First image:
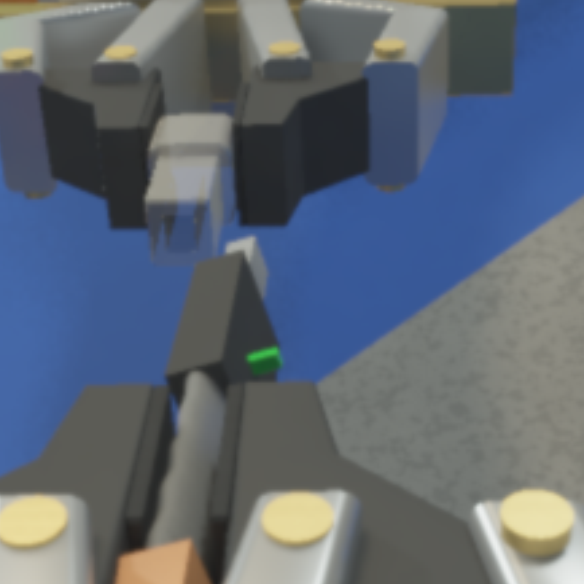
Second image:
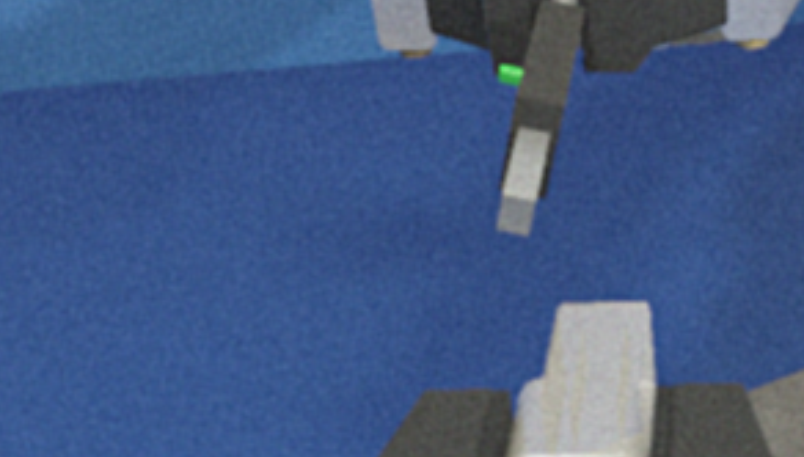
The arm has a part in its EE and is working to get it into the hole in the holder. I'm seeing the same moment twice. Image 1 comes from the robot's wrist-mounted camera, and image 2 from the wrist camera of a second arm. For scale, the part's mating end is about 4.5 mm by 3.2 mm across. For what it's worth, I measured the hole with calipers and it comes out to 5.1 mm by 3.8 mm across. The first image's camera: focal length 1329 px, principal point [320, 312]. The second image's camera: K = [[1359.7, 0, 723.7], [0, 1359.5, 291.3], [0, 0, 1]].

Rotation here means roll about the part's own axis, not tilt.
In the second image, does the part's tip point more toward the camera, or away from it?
toward
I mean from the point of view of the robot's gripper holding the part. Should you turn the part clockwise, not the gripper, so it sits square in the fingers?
yes
